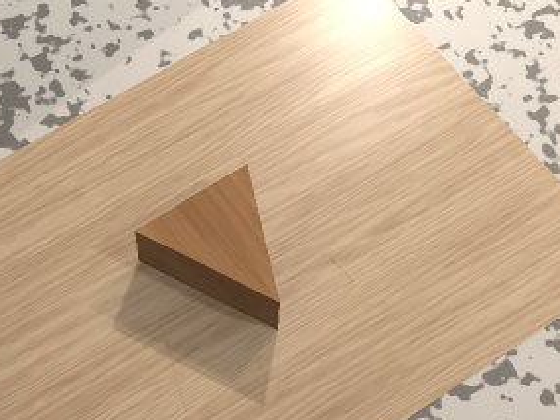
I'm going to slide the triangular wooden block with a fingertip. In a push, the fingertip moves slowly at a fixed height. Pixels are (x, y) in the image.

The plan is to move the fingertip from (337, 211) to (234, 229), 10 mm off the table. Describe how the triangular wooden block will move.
It slides, and turns counterclockwise by about 20° (seen from above).
